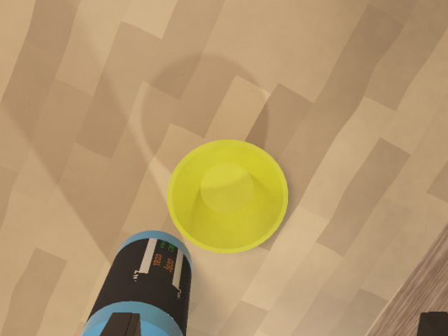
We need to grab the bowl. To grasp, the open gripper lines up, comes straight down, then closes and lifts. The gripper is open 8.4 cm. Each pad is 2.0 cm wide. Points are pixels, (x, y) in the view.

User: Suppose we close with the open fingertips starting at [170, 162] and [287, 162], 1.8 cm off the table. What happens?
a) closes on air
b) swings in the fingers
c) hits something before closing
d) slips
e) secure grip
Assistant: e
